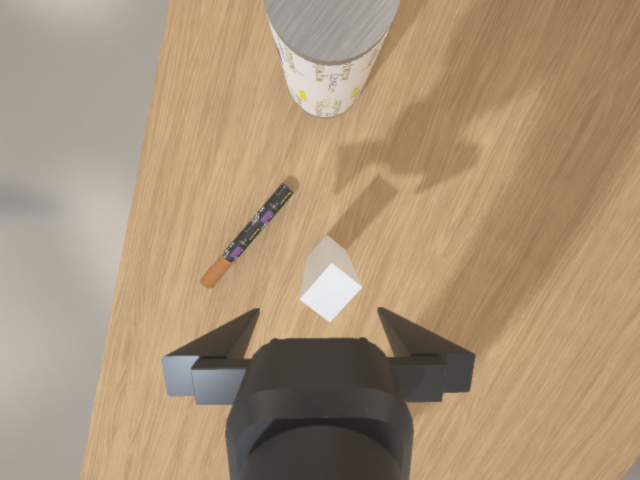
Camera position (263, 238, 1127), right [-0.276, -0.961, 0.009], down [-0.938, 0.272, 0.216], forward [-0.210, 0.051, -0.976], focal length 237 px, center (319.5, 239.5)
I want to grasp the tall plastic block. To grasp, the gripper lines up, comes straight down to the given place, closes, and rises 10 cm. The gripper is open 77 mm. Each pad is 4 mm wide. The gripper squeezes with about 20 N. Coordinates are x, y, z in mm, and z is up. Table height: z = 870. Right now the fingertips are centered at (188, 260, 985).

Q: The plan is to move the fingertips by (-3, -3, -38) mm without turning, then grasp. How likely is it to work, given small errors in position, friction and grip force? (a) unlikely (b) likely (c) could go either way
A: c

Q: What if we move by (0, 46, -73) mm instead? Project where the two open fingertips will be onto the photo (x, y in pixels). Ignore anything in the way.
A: (232, 284) and (312, 284)

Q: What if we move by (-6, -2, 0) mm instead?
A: (266, 317) and (382, 316)
